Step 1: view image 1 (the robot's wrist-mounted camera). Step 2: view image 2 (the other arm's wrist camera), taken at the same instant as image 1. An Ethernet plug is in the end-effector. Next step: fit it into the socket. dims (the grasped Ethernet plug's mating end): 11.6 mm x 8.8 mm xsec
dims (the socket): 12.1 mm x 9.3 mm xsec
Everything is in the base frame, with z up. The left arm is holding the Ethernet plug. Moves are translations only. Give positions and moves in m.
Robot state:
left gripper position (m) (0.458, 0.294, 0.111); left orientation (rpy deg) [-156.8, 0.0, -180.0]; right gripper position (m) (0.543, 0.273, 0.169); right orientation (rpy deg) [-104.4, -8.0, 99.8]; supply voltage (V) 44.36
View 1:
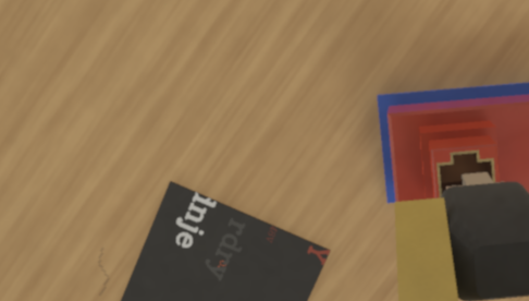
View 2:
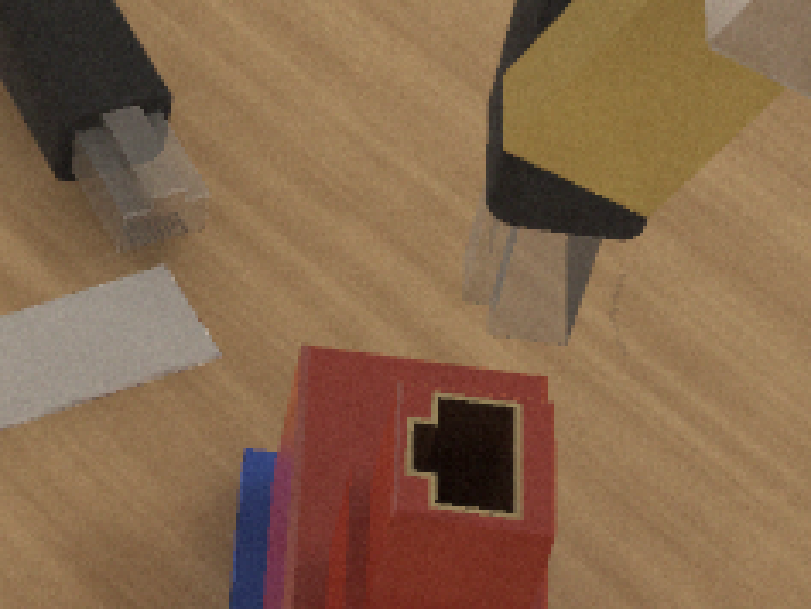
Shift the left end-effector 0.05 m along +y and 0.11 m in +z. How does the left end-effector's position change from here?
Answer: (0.000, 0.050, 0.110)

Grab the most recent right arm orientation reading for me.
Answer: [-104.4, -8.0, 99.8]
